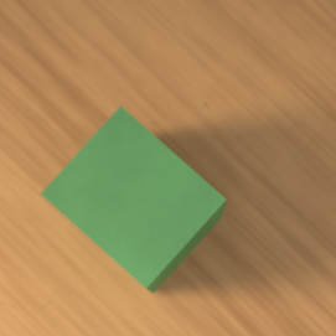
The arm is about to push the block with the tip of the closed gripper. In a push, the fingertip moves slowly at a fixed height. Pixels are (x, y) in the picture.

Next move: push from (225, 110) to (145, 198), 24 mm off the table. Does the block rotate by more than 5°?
No.
